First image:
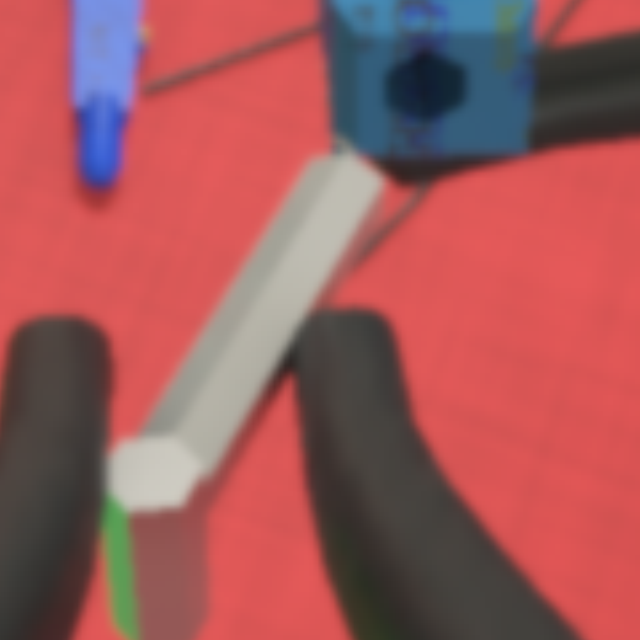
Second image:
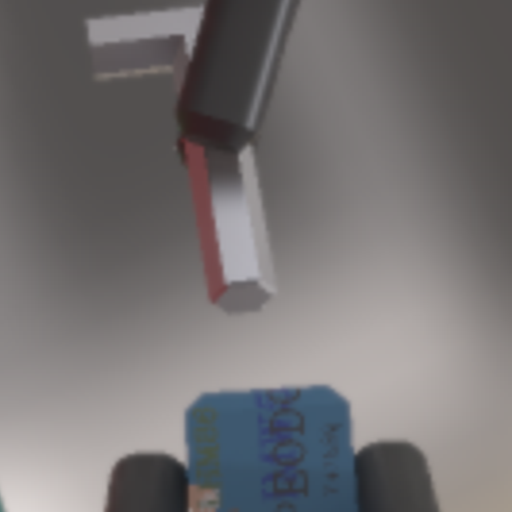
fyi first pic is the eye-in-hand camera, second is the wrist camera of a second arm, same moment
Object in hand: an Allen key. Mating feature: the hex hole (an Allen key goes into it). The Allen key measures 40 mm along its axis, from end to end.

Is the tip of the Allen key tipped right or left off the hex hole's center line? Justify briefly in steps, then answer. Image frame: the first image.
Tip at (349, 182)
30 mm back along its center line: (190, 446)
If it were straight, that would be at (378, 448)
The difference has a component of 188.4 px left
At about 14.05 px/mm, that's 188.4 / 14.05 = 13.4 mm
Its tail end leans asin(13.4 / 30) = 27° that way, so its tip points right
Final answer: Right

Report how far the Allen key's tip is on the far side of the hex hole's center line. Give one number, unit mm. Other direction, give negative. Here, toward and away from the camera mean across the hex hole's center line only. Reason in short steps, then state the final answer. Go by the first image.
The first image: tip at (349, 182), hex hole at (425, 87)
The second image: tip at (243, 299), hex hole at (268, 391)
Let g be the gap along the axis, d the offset away from the first image's camera, and s the offset to the right in the first image
s ≈ -7.1 mm
In the first image it looks 6.6 mm out along the axis: 0.6 g + 0.8 d + 0.02 s = 6.6
In the second image it looks 9.9 mm out along the axis: 1.0 g + 0.01 d + 0.03 s = 9.9
Solving: g = 10.1 mm, d = 0.8 mm
Final answer: 0.8

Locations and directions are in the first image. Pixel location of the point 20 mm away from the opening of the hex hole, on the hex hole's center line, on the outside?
(449, 242)

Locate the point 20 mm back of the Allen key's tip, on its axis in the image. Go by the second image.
(218, 148)

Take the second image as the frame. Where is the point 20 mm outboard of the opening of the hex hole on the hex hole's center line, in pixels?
(256, 197)

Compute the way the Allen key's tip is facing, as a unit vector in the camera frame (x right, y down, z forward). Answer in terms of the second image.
[0.16, 0.85, -0.50]

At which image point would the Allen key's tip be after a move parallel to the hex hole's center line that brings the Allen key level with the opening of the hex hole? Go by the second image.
(249, 394)

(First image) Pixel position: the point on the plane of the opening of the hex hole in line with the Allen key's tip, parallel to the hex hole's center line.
(341, 106)

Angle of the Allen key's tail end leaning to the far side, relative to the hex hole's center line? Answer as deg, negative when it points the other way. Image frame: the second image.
26

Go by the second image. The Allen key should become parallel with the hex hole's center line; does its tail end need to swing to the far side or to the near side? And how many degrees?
26° to the near side
